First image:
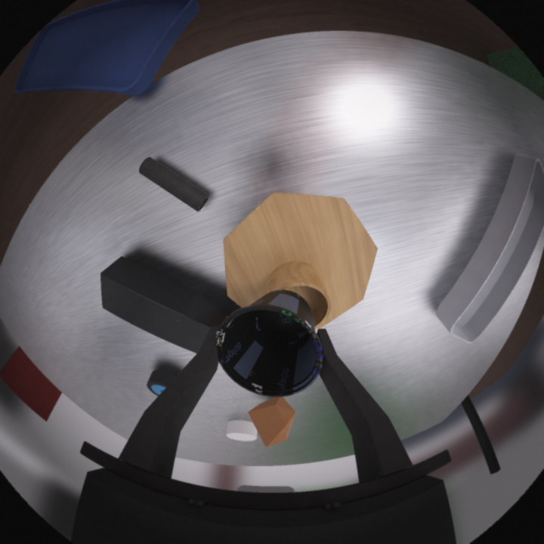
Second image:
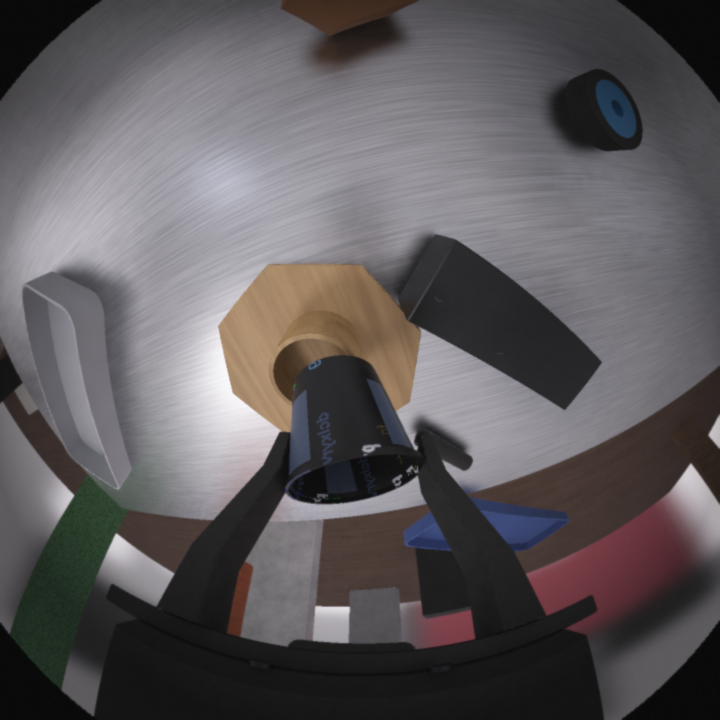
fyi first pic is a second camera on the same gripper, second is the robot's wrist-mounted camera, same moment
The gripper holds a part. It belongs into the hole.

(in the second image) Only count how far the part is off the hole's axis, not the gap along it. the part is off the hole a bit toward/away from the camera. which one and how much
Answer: toward, 2.5 mm
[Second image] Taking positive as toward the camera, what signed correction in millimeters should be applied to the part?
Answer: -2.5 mm
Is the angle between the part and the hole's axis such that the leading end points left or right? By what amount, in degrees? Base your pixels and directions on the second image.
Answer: Left, 16°
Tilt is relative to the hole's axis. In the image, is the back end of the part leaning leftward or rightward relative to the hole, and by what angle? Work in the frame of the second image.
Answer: Rightward, 16°
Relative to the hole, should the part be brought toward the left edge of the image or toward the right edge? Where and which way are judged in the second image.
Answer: It should be brought toward the left edge.
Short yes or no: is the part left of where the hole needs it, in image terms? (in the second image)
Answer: No
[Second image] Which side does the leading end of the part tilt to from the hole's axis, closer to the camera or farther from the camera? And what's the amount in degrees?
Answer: Closer, 14°
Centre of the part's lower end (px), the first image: (283, 317)
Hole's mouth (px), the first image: (298, 310)
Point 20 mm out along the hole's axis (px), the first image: (302, 332)
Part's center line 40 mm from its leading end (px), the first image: (268, 353)
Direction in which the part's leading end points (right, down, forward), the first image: [0.22, -0.20, 0.96]
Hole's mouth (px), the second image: (314, 377)
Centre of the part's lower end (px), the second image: (335, 385)
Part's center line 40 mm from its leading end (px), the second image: (354, 474)
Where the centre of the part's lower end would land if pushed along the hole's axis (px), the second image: (337, 377)
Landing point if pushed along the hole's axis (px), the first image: (282, 311)
